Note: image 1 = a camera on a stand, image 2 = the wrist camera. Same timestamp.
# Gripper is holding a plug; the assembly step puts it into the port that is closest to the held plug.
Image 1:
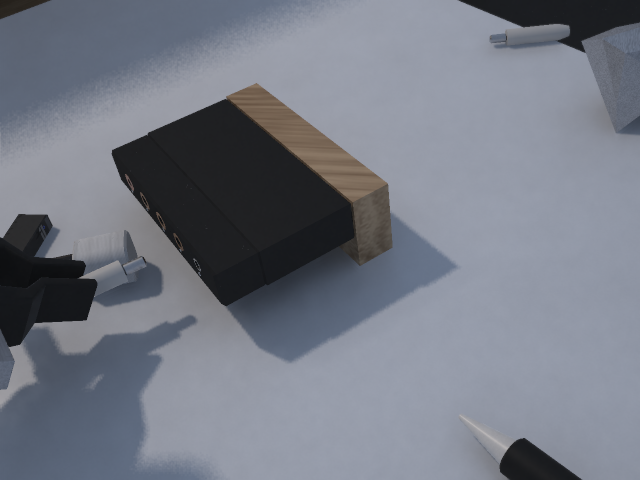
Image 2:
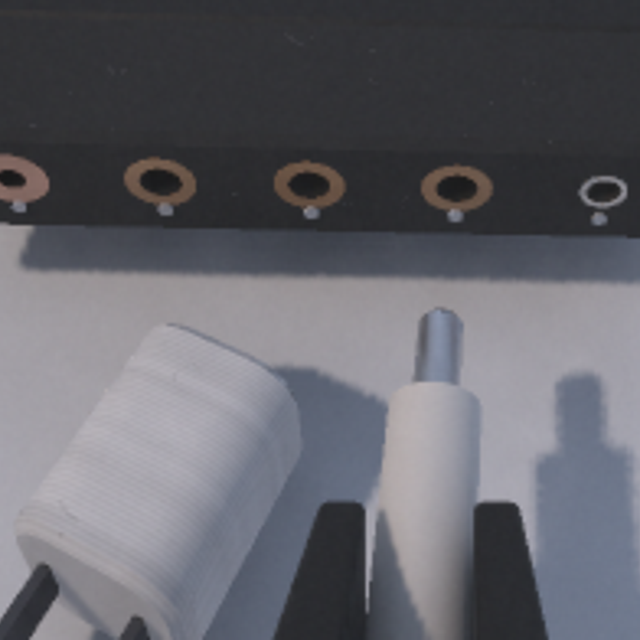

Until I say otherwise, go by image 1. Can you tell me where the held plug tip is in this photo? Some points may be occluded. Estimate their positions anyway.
[145, 260]

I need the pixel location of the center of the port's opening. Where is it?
[178, 241]

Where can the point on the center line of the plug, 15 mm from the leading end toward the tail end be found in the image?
[114, 274]

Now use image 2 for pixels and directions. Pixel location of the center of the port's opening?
[456, 188]

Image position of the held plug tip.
[441, 317]

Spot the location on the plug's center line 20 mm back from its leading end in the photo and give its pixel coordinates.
[429, 490]

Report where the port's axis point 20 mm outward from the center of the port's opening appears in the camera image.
[455, 328]

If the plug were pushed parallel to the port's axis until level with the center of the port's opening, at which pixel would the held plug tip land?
[443, 200]

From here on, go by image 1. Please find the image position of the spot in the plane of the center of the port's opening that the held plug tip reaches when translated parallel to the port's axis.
[178, 244]

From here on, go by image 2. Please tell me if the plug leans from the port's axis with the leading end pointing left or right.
Right

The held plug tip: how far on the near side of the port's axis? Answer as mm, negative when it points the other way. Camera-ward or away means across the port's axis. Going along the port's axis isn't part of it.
-2.5

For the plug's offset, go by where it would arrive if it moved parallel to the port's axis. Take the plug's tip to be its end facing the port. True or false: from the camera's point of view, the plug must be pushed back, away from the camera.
False

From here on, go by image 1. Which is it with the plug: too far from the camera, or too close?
Too far from the camera, 3.0 mm.

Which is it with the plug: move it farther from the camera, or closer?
Move it closer to the camera, 3.0 mm.
